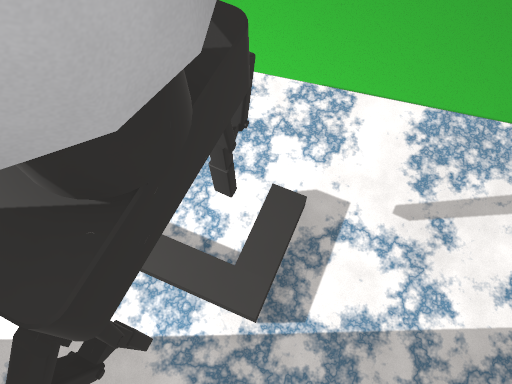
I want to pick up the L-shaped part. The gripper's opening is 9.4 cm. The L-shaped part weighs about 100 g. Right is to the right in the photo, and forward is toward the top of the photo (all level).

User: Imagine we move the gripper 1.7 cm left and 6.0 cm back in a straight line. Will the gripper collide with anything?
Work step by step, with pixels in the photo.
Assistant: Path of the gripper's tip: [185, 259] to [147, 367]
Height above the table: 6.8 cm to 6.8 cm
Nothing is in the way.
Answer: No.
